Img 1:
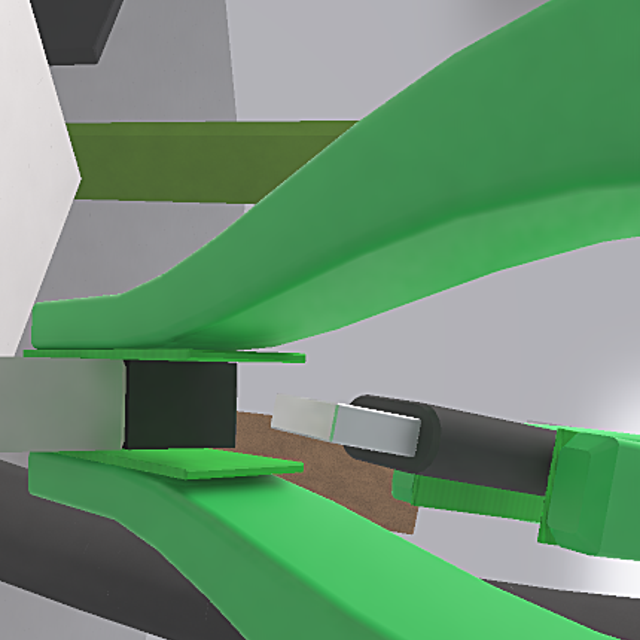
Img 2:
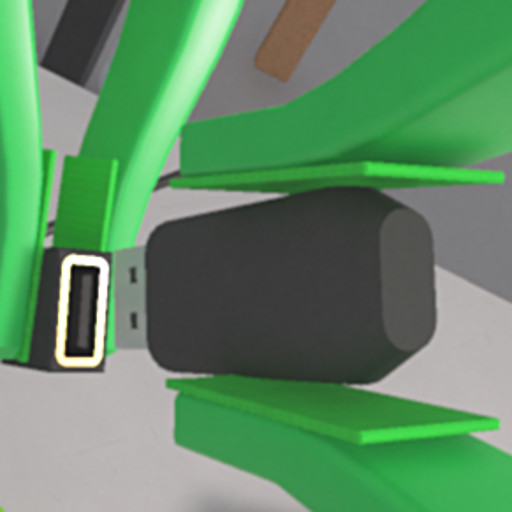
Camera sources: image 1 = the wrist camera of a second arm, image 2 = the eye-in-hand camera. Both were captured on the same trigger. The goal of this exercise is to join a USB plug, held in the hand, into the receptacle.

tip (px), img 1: [301, 415]
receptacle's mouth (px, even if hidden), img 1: [196, 400]
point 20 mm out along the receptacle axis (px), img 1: [336, 401]
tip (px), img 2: [129, 299]
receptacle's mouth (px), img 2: [82, 311]
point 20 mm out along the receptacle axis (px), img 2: [172, 318]
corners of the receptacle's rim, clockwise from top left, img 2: [69, 262], [102, 264], [95, 359], [62, 358]
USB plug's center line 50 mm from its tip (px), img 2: [405, 279]
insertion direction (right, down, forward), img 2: [-0.62, 0.03, 0.79]
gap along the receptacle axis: 13.2 mm
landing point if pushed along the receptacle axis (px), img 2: [73, 295]
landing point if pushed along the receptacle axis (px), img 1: [205, 416]

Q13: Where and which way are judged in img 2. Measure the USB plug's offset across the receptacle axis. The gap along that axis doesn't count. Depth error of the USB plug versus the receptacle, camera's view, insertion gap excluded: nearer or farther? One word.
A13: nearer

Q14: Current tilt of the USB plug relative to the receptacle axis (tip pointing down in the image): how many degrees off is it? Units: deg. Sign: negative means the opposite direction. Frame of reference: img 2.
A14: 3

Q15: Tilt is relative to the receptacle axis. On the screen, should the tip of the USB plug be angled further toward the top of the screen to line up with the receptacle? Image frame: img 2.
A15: Yes

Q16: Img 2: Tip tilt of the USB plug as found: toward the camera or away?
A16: As found, the tip is tilted 9° away from the camera.

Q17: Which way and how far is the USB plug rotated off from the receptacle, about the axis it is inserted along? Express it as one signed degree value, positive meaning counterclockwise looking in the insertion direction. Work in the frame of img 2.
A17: +4°

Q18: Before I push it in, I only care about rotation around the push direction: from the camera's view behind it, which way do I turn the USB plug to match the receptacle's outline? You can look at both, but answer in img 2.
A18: Clockwise

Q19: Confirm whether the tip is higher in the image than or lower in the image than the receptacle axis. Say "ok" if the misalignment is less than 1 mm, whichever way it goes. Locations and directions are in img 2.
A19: higher

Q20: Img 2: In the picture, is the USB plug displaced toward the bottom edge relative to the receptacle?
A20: No
